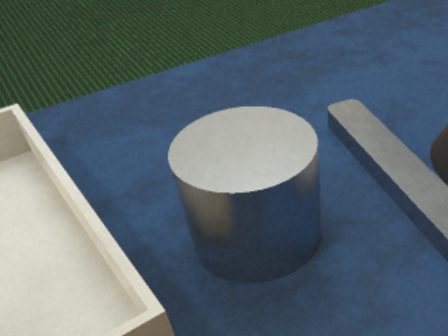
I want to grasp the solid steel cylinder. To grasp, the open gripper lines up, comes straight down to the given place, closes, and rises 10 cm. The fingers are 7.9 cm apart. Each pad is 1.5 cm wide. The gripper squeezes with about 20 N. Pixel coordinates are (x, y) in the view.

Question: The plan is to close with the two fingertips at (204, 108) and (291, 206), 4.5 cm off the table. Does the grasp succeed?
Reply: Yes.
